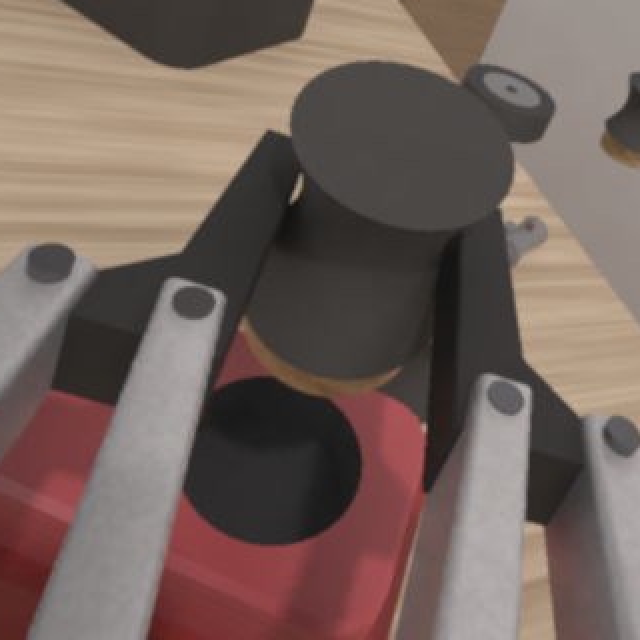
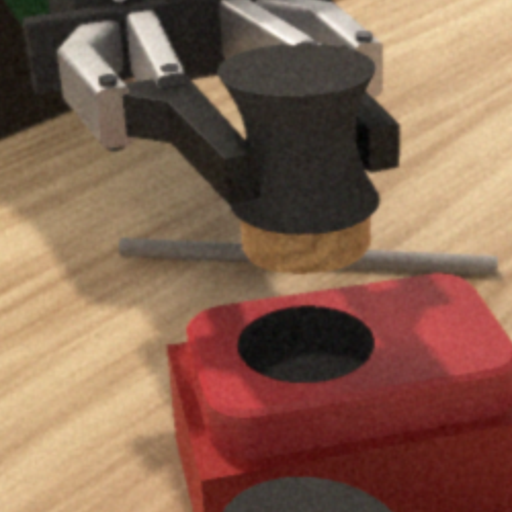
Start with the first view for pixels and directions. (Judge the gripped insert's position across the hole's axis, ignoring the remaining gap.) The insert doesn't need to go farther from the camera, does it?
No, it doesn't.
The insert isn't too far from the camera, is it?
Yes, it is.
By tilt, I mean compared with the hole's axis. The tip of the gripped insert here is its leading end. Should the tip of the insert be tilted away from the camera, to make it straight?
No
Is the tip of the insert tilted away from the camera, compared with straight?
Yes
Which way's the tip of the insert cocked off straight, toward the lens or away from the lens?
Away
